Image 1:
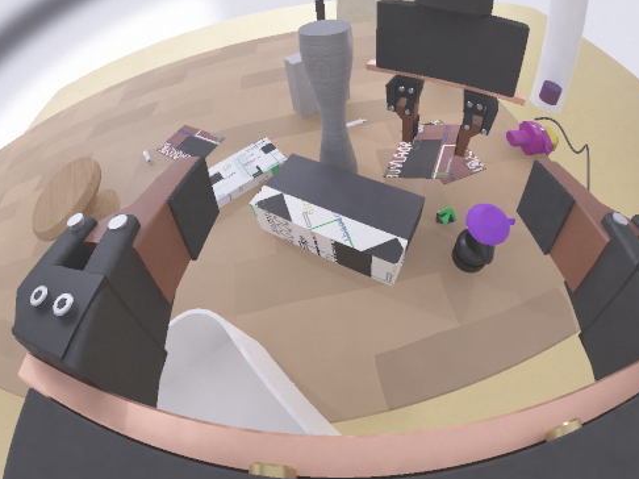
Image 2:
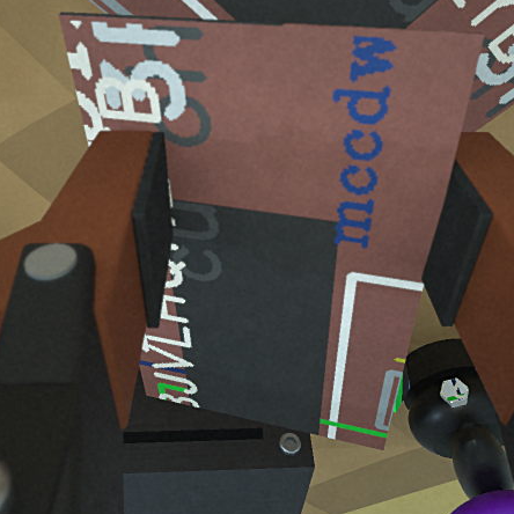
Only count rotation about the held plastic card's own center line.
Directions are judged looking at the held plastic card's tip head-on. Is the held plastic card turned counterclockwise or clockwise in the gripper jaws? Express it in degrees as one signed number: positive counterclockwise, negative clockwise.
16
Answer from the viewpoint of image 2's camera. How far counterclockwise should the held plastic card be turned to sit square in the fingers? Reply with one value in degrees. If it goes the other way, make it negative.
16
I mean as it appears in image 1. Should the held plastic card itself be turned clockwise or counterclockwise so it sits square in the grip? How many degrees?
16° clockwise
